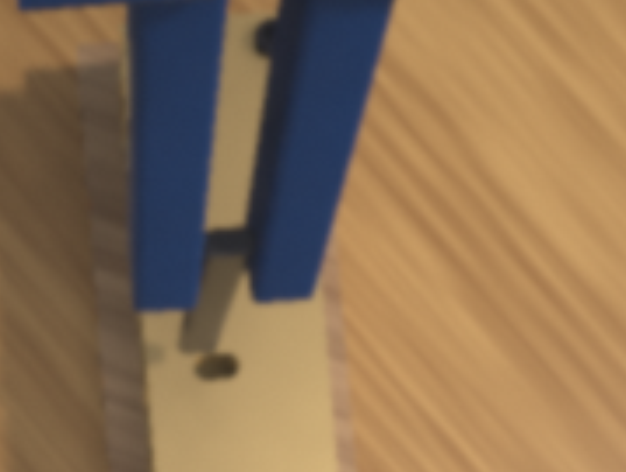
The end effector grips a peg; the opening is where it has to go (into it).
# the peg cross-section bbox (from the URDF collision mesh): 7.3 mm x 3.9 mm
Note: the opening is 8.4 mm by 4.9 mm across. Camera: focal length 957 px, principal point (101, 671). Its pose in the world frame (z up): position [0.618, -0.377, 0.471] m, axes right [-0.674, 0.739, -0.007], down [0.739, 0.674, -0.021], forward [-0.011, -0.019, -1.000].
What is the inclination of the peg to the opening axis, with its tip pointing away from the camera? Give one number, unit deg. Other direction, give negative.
2.1

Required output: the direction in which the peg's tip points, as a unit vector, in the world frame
[-0.03, -0.03, -1.00]

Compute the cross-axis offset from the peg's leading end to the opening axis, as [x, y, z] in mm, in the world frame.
[-1.6, 4.2, 0.0]

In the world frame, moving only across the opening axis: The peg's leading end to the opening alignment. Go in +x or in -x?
-x
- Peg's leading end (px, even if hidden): (197, 343)
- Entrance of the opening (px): (216, 366)
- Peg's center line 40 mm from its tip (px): (227, 244)
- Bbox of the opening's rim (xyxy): [193, 352, 239, 380]
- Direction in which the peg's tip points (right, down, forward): [0.00, -0.02, 1.00]
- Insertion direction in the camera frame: [0.01, 0.02, 1.00]
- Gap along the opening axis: 7.0 mm
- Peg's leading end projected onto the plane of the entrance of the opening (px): (193, 357)
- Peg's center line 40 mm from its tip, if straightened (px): (225, 232)
